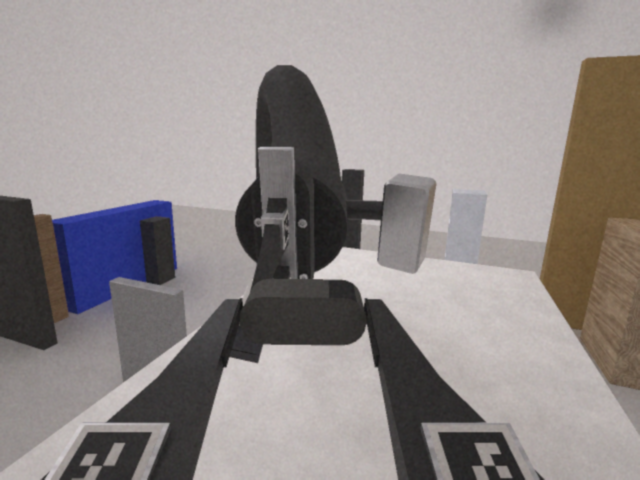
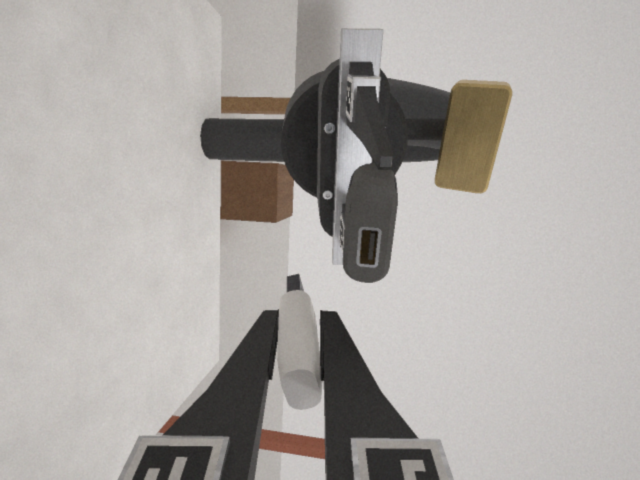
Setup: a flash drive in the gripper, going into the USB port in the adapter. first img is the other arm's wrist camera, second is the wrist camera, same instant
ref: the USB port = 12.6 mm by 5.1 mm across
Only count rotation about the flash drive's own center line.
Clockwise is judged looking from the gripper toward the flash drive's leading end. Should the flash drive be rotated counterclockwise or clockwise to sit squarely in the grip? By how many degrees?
Clockwise, 13°
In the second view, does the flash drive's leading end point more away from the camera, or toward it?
Away
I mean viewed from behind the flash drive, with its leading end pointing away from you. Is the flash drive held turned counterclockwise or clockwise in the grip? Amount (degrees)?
Counterclockwise, 13°
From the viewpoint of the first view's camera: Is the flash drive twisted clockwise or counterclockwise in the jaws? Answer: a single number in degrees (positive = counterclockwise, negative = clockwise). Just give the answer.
-13
